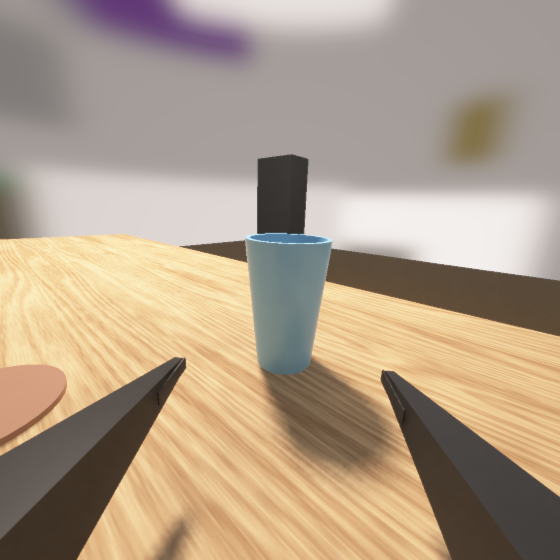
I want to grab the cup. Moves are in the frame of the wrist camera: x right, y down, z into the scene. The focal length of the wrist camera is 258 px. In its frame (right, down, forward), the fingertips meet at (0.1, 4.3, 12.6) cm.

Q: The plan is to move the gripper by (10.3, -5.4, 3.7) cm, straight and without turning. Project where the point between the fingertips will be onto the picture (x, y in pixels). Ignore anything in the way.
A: (444, 262)

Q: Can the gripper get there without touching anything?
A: Yes

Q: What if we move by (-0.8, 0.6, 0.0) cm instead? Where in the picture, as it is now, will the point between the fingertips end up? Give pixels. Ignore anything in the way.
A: (265, 380)

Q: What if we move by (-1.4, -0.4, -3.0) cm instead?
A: (245, 383)
